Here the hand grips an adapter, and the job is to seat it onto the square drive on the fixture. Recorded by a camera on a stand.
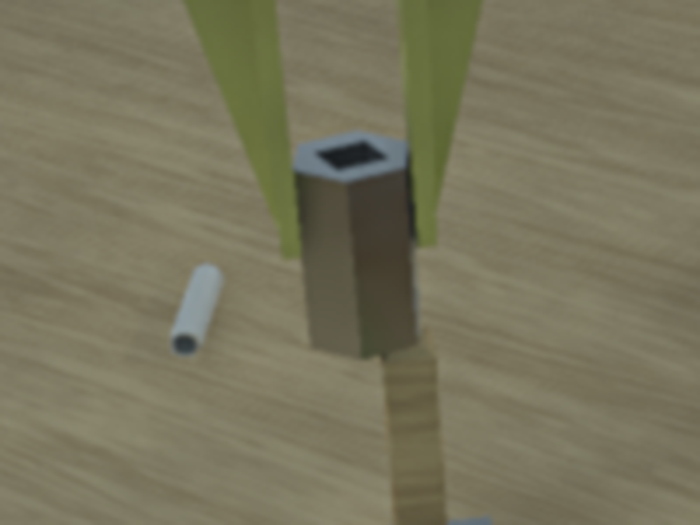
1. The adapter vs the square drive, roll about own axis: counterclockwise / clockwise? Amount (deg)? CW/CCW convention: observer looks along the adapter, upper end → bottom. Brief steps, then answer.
Across its bottom, its midline runs from (313, 348) to (417, 318)
Matched to the square drive, that would run from (308, 338) to (423, 327)
So it's rolled about 22° counterclockwise
So: Counterclockwise, 22°
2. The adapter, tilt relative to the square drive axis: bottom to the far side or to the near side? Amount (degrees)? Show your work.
If it were straight, the adapter would be seen about 60° from end-on
It's seen about 63° from end-on
Its upper end leans 63 - 60 = 3° to the far side, so its bottom points to the near side
So: Near side, 3°
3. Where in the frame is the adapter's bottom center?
(366, 333)
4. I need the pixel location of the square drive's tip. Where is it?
(406, 339)
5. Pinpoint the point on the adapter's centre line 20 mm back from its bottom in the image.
(359, 256)
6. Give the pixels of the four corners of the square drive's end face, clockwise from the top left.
(382, 331), (426, 326), (431, 348), (386, 353)
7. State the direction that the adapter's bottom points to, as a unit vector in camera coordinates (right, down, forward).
[0.00, 0.88, 0.48]
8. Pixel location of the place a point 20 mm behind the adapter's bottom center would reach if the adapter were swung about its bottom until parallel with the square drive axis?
(359, 257)
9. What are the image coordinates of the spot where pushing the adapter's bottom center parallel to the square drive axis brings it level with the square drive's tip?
(366, 338)
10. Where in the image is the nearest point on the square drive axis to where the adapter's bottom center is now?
(406, 334)
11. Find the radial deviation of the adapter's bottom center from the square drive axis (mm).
9.5 mm
